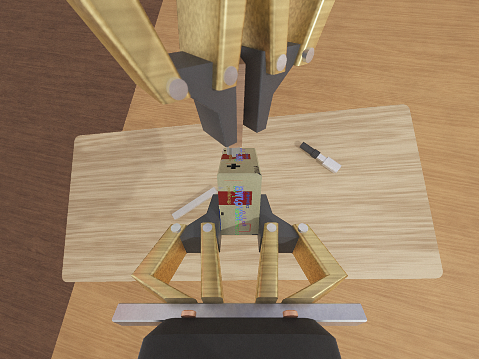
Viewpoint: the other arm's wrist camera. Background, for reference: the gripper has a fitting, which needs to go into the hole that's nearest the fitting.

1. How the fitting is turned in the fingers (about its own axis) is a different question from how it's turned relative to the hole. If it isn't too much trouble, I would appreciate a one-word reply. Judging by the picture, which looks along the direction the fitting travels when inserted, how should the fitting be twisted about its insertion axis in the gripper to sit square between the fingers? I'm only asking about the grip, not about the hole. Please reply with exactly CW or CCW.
CCW

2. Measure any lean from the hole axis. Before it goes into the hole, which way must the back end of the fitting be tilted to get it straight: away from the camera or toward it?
The back end must be tilted 17° away from the camera.

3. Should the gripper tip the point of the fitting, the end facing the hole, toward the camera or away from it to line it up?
Toward the camera

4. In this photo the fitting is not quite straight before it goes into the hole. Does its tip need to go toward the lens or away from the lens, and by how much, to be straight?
Toward the lens, 17°
